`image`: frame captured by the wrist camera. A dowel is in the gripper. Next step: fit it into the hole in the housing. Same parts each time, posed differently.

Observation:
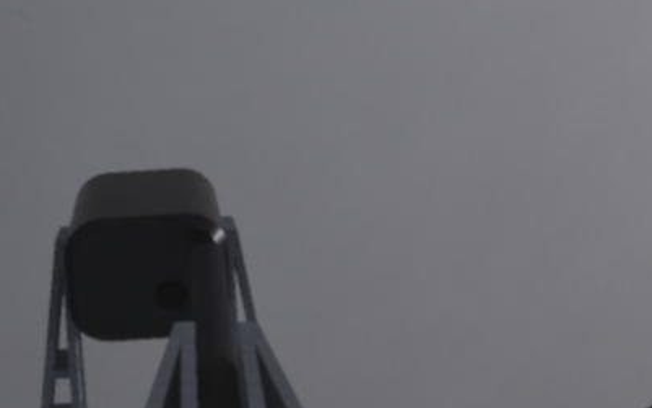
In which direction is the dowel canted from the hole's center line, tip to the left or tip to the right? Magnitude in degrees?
Right, 2 degrees
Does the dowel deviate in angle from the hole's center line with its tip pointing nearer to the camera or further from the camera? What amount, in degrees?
0 degrees
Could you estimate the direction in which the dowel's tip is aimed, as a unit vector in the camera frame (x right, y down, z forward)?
[0.02, -0.22, 0.97]

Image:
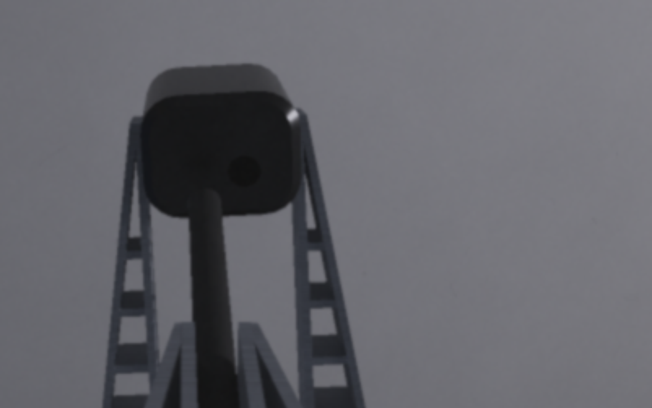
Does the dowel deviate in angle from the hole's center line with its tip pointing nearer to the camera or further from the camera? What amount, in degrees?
Nearer, 16 degrees
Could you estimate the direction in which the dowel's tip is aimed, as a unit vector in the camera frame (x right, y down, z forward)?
[0.00, -0.48, 0.88]

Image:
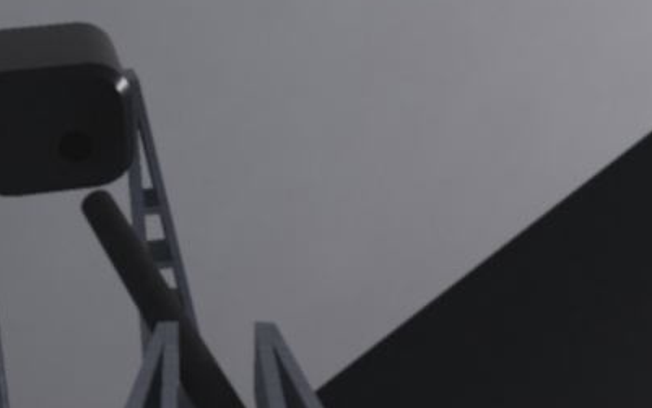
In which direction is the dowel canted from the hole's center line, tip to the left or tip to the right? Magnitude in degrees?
Left, 13 degrees
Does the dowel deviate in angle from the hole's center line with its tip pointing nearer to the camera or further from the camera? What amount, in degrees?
Nearer, 13 degrees
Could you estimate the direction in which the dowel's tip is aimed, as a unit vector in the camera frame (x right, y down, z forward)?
[-0.41, -0.48, 0.78]

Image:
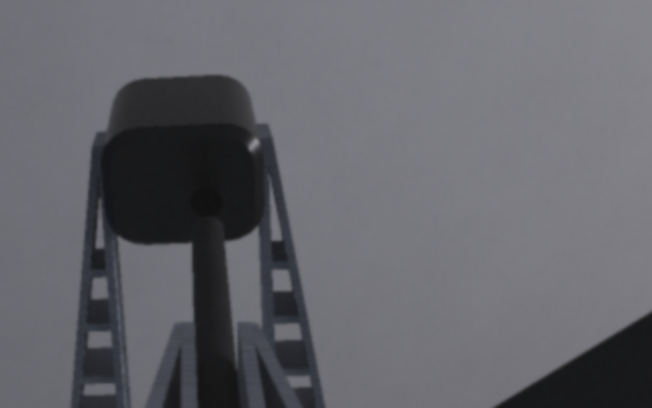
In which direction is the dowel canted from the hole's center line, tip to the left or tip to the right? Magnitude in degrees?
0 degrees
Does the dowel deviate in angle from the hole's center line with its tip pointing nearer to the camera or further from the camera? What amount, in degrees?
0 degrees
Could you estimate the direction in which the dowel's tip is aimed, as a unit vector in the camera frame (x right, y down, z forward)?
[0.02, -0.34, 0.94]

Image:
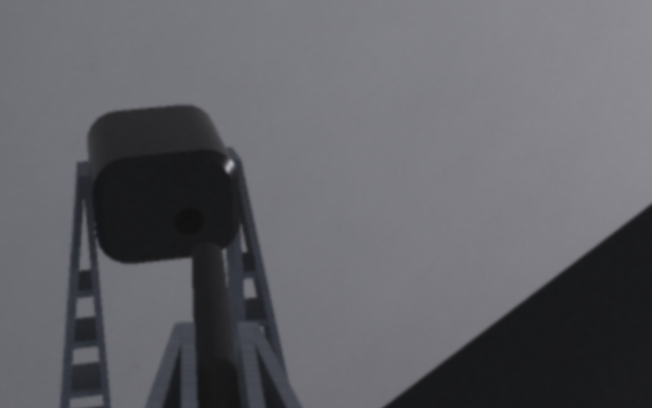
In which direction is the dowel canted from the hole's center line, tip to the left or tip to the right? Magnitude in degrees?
Right, 6 degrees
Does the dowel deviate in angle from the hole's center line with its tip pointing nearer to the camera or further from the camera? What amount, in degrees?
Further, 9 degrees
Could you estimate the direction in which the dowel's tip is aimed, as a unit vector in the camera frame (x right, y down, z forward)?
[0.02, -0.22, 0.97]

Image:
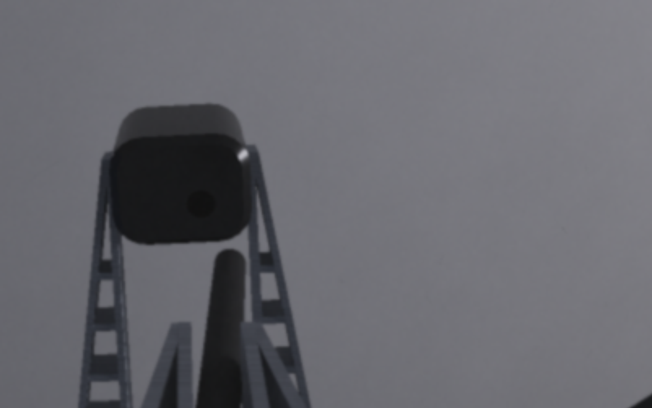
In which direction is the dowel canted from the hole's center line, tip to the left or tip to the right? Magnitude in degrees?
Right, 5 degrees
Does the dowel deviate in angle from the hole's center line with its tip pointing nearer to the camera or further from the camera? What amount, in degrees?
Further, 2 degrees
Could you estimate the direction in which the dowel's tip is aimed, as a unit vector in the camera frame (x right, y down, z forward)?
[0.11, -0.19, 0.98]

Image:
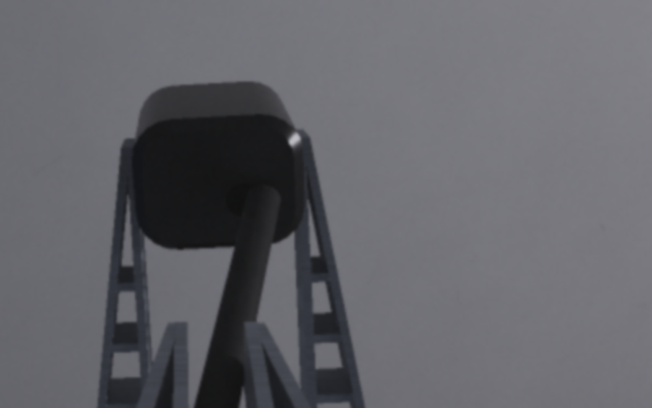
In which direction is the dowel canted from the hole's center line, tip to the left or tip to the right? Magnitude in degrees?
Right, 16 degrees
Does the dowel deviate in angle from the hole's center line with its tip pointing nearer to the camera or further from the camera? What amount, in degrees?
Nearer, 14 degrees
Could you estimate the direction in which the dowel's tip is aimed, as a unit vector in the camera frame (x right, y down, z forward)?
[0.23, -0.50, 0.84]

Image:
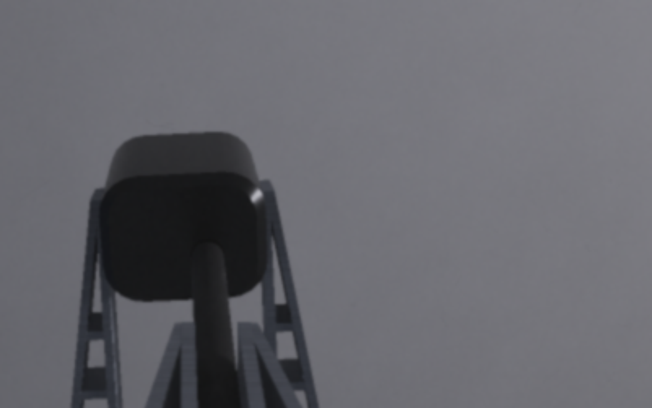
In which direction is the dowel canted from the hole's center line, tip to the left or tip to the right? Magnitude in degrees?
0 degrees
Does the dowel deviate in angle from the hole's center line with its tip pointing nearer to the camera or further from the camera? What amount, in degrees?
0 degrees
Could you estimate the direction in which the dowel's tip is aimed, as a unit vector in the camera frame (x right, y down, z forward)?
[0.02, -0.22, 0.97]
